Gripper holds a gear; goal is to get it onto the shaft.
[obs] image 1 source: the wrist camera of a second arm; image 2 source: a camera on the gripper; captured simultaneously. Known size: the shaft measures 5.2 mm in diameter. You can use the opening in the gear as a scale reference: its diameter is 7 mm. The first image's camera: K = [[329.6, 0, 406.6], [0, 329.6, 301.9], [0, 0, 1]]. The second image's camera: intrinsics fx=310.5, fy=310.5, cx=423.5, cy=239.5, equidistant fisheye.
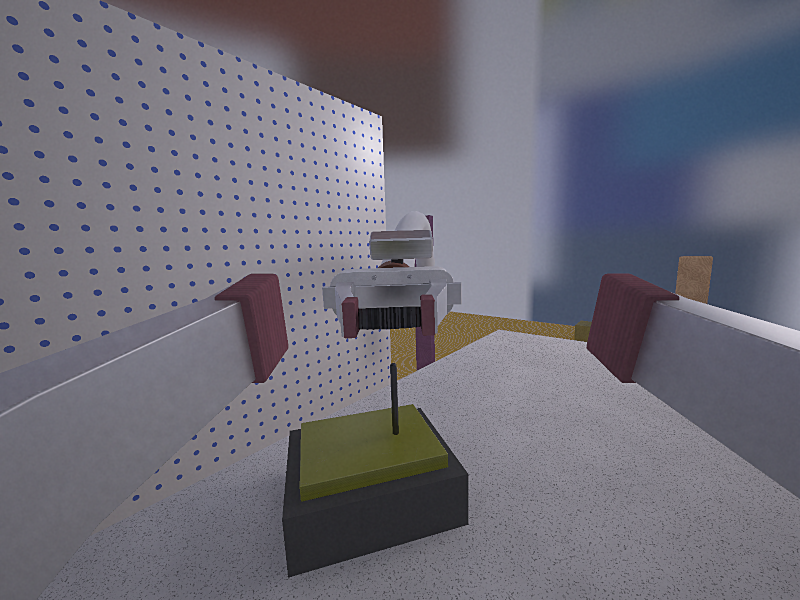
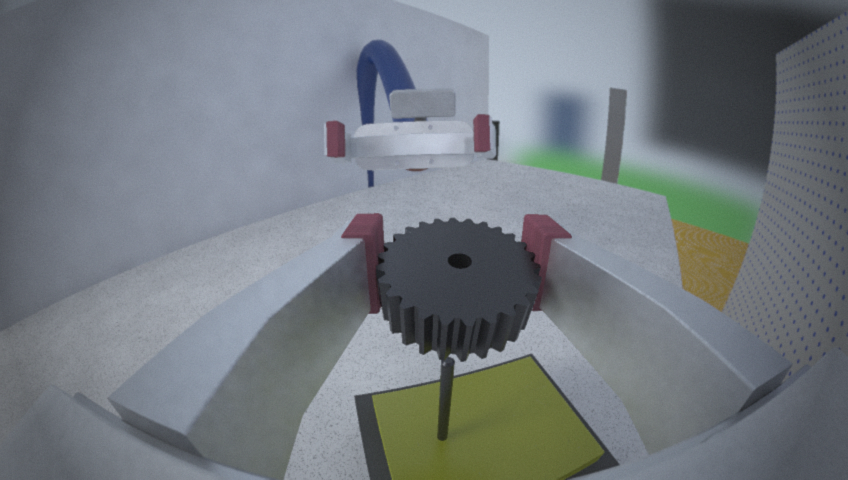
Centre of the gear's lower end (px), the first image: (390, 327)
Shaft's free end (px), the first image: (393, 363)
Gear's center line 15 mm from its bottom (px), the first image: (389, 307)
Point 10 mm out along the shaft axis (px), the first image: (392, 351)
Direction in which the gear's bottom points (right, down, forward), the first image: [0.04, 1.00, -0.02]
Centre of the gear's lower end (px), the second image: (456, 298)
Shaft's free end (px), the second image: (448, 359)
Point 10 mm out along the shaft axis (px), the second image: (449, 340)
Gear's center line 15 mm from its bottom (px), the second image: (459, 261)
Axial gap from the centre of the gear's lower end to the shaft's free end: 29 mm
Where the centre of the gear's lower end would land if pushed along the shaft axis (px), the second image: (451, 360)
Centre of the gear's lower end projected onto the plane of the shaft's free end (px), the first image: (391, 363)
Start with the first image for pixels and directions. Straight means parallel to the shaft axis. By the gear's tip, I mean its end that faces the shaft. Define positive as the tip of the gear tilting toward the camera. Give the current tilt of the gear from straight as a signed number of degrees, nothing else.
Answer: 11
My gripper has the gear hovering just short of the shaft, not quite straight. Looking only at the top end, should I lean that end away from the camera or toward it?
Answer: Toward the camera.
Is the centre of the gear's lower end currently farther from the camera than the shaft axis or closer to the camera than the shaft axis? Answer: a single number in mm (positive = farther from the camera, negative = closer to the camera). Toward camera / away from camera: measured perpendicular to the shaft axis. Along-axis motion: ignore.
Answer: 1
